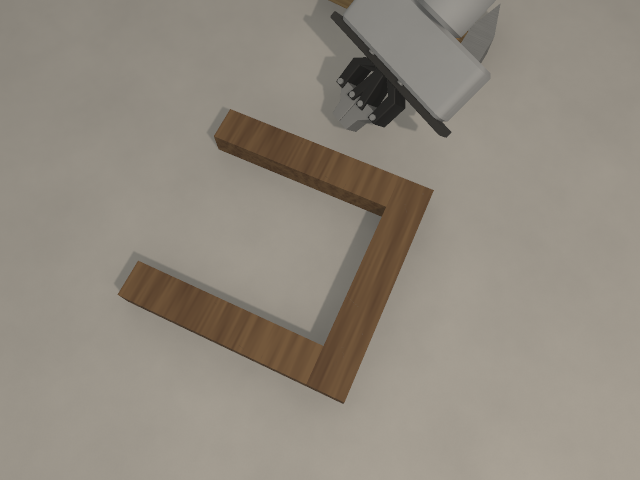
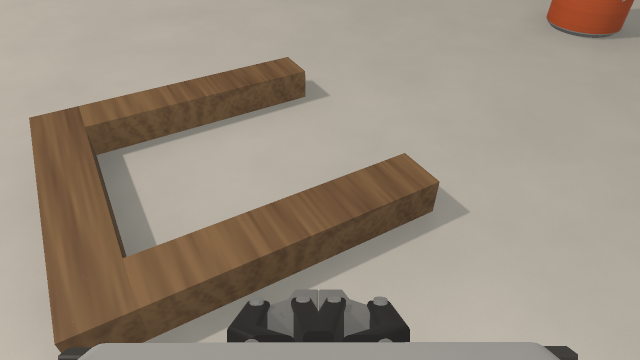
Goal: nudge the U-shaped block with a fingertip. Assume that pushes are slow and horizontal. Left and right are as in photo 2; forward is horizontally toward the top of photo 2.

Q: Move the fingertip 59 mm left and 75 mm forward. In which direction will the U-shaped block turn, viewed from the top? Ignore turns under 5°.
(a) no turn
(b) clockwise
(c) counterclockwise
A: a

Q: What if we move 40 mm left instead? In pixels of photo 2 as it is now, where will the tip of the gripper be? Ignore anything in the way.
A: (211, 313)
